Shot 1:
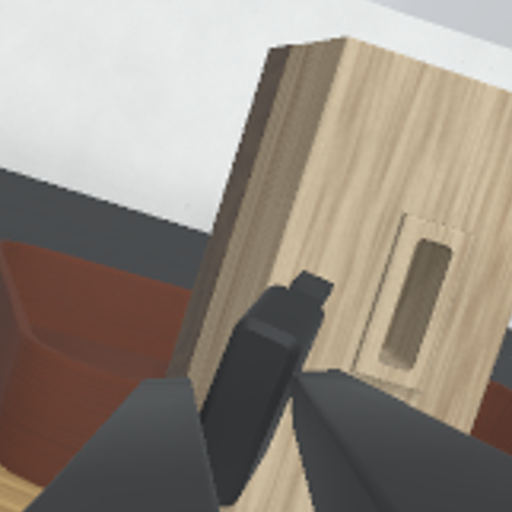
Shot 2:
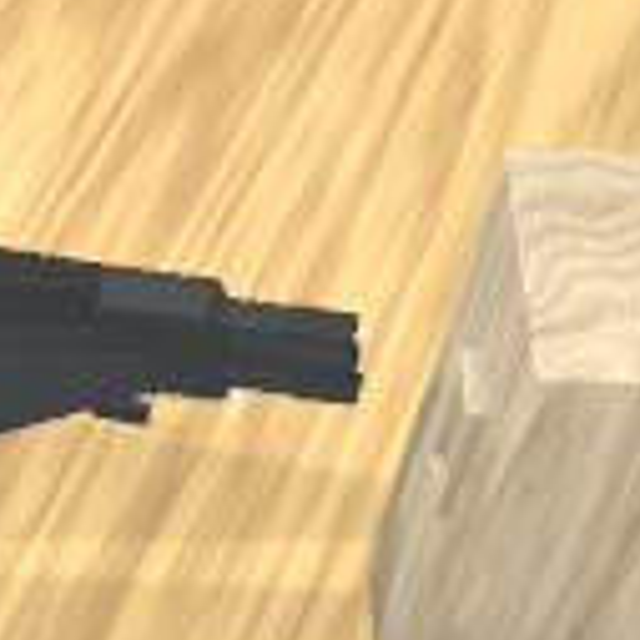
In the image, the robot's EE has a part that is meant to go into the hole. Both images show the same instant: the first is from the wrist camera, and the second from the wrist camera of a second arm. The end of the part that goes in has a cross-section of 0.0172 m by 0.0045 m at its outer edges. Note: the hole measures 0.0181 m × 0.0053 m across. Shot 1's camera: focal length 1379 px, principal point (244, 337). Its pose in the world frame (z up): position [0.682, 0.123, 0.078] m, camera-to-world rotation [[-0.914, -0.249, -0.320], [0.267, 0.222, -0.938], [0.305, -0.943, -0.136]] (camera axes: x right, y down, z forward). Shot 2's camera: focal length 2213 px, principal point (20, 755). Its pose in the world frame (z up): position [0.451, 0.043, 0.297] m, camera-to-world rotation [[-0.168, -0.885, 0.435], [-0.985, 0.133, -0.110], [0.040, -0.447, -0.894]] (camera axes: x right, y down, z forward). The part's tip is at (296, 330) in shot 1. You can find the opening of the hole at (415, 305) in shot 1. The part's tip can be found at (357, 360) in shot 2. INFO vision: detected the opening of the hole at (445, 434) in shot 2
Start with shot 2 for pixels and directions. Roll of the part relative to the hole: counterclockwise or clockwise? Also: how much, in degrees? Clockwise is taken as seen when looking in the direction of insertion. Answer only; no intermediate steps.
Clockwise, 4°

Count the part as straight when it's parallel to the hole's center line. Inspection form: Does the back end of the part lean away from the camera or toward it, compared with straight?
The back end leans 19° away from the camera.

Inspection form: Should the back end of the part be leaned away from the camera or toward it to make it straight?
The back end should be leaned 19° toward the camera.

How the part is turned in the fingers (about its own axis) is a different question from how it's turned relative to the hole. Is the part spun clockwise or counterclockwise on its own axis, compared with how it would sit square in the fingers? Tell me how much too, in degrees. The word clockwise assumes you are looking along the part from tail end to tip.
Clockwise, 23°

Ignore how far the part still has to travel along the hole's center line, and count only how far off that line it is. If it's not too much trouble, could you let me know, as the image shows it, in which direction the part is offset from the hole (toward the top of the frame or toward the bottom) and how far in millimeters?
Toward the top of the frame, 9.3 mm

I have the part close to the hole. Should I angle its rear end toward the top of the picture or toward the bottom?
Bottom

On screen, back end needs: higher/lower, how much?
Lower, 7°

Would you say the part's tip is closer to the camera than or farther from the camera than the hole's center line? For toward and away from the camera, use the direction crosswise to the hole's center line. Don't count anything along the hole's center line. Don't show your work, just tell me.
Farther

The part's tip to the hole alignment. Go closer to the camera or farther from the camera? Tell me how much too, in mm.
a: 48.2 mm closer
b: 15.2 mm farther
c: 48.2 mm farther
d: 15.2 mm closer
d
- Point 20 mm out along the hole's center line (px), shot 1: (454, 331)
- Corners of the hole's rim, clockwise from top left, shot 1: (418, 236), (454, 248), (412, 373), (376, 362)
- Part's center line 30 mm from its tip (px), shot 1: (244, 403)
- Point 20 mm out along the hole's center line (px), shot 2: (290, 431)
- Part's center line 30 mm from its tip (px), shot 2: (143, 331)
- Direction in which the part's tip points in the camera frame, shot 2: [0.95, 0.18, -0.26]
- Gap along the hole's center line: 8.9 mm
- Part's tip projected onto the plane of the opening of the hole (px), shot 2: (422, 361)
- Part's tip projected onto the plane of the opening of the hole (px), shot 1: (286, 318)

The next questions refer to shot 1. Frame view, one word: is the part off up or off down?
down

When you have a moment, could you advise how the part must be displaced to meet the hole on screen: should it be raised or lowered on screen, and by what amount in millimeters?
Raised, 1.4 mm

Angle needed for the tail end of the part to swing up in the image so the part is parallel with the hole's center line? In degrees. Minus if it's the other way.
5

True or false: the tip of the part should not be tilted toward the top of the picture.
True
